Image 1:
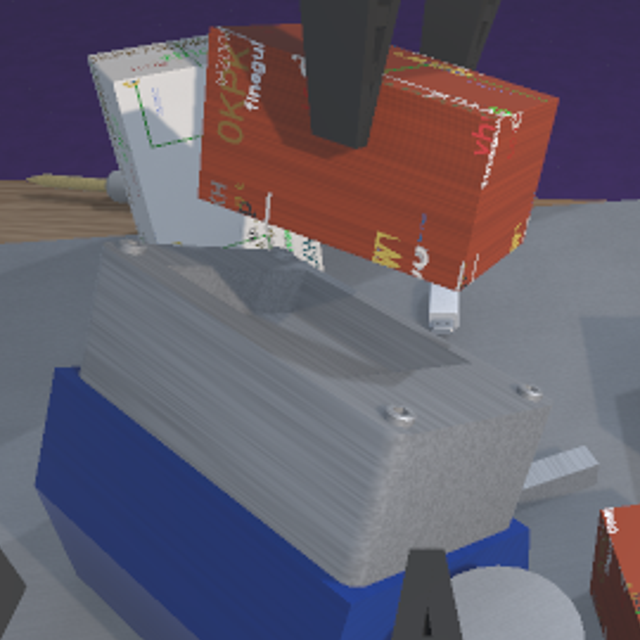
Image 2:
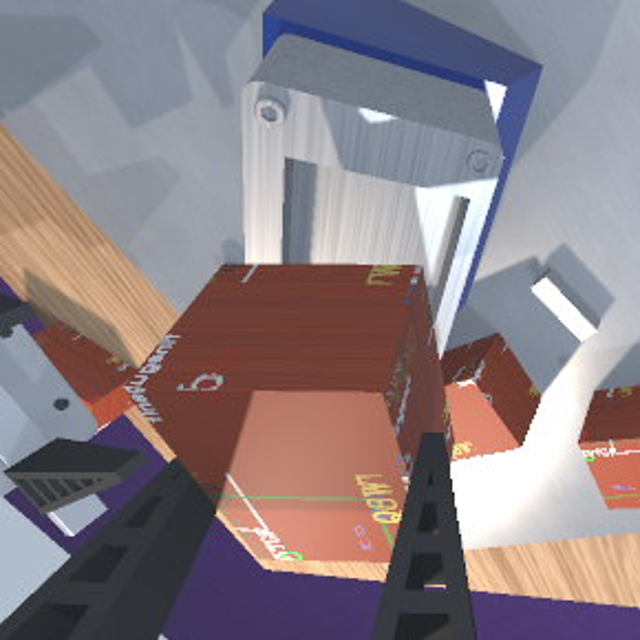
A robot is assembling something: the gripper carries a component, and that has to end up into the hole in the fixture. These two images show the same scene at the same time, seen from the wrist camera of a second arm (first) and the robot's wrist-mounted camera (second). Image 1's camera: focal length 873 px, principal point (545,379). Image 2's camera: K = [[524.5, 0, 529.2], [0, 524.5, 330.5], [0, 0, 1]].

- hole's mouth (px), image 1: (322,315)
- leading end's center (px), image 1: (371,222)
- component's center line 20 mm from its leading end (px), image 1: (386,133)
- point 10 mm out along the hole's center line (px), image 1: (333,275)
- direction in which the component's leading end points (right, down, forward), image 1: [-0.24, 0.86, 0.45]
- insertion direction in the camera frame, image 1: [-0.32, 0.90, 0.29]
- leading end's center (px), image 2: (356,365)
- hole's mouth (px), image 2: (366,279)
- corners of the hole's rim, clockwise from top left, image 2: (284,156), (470,198), (423,364), (278,347)
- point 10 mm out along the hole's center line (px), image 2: (363,303)
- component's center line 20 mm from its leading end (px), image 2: (331,432)
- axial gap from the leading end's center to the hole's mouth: 25.5 mm
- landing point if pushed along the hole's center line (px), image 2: (364,298)
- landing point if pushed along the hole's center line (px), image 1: (342,326)

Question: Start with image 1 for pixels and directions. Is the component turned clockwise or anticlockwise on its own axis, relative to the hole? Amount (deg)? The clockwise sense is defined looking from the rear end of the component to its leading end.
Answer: 19.6° anticlockwise

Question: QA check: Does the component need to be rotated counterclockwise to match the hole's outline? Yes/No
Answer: No

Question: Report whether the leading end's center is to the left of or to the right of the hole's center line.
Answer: right

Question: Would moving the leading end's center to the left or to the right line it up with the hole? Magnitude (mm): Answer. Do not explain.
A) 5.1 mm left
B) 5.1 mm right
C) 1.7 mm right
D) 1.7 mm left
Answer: A

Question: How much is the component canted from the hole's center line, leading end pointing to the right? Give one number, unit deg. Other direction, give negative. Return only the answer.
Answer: 5.7

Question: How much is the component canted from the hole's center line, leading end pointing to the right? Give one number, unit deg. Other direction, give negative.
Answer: 5.7

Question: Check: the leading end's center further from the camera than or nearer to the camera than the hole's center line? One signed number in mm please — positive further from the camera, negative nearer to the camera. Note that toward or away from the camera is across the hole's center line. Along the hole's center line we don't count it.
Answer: -4.2

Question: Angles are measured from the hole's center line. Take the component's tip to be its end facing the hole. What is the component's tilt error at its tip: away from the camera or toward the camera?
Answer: The tip is off by 8.4° away from the camera.

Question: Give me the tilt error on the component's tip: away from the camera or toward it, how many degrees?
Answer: Away from the camera, 8.4°
